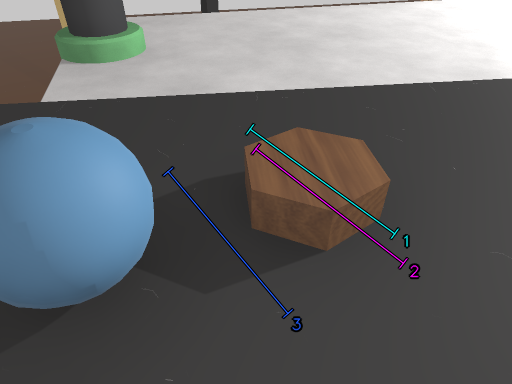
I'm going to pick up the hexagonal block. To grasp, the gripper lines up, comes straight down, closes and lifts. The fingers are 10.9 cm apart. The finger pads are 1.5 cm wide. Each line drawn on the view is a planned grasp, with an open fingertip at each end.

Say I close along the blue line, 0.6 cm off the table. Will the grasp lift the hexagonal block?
No
